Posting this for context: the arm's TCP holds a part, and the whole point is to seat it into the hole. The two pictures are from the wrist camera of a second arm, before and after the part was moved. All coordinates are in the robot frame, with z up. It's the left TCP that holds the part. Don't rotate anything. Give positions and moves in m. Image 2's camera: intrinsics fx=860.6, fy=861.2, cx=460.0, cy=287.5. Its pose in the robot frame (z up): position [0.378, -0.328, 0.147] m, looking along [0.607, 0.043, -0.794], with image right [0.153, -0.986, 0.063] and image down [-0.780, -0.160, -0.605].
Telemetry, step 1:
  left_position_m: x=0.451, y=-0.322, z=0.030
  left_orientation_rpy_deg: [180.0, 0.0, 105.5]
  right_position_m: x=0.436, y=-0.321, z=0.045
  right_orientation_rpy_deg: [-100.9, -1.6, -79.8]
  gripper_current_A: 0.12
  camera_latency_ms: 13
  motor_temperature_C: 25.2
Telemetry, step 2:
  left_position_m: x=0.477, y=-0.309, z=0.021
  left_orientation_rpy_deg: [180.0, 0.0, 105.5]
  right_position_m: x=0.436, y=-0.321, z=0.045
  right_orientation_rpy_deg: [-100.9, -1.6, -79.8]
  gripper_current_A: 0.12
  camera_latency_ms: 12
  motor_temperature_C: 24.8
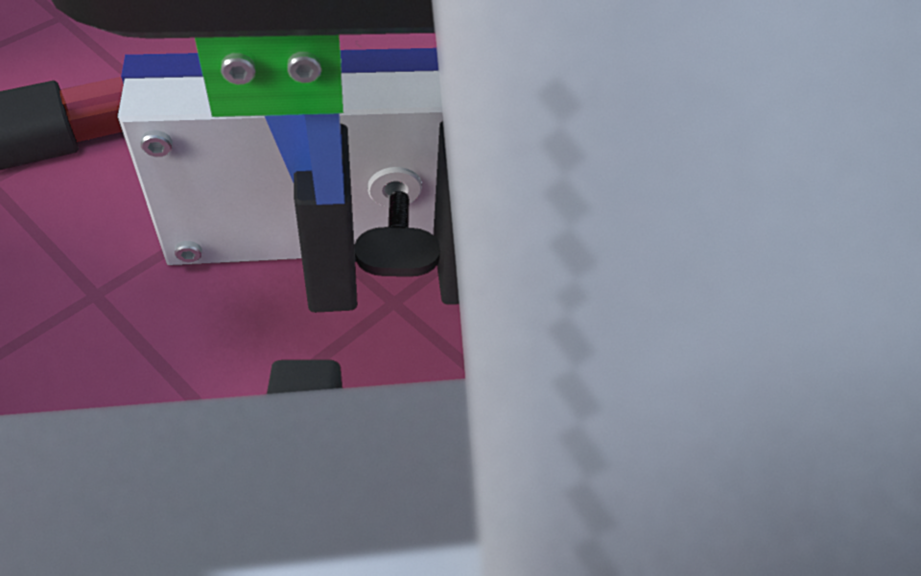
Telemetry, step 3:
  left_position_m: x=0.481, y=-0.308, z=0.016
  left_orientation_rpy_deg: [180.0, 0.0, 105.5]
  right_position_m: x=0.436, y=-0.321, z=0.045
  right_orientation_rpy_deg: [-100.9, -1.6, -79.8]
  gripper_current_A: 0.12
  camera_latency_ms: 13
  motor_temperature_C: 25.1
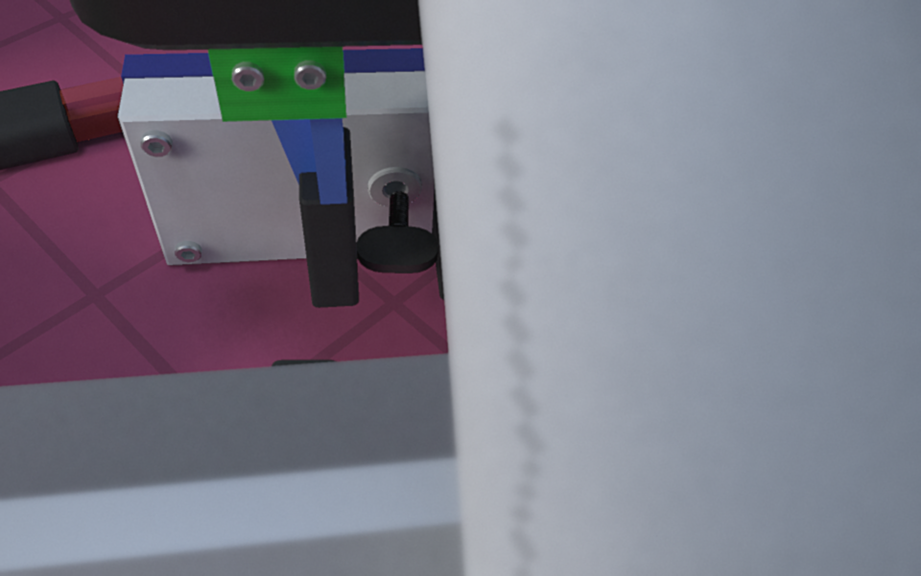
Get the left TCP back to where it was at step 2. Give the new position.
x=0.477, y=-0.309, z=0.021
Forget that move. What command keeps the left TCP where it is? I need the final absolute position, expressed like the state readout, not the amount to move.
x=0.481, y=-0.308, z=0.016
